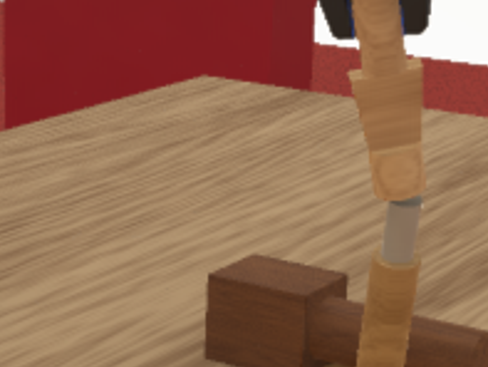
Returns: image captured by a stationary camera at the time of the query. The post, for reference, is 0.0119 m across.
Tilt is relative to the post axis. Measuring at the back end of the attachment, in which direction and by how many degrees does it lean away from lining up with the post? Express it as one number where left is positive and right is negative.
+14°
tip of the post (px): [405, 198]
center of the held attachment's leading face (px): [400, 189]
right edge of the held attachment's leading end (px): [426, 186]
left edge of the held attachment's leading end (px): [373, 191]
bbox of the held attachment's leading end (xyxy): [373, 176, 426, 201]
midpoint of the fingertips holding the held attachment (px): [380, 35]
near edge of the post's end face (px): [404, 207]
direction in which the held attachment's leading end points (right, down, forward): [0.20, 0.79, 0.58]
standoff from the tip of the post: 3 mm
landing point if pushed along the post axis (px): [398, 196]
